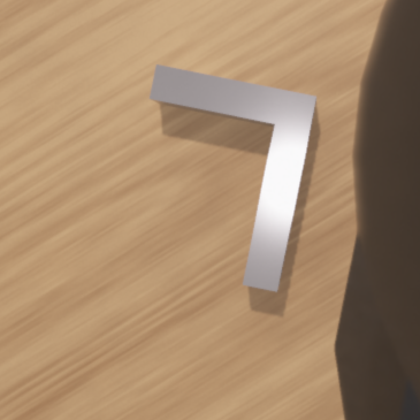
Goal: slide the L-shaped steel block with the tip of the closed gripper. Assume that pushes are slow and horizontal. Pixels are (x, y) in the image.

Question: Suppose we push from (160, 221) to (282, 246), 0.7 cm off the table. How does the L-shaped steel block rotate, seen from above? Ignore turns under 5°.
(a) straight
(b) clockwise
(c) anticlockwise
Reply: c

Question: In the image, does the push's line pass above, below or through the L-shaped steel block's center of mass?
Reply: Below it

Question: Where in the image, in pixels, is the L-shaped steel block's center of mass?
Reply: (256, 153)

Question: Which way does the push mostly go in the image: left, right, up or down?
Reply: right
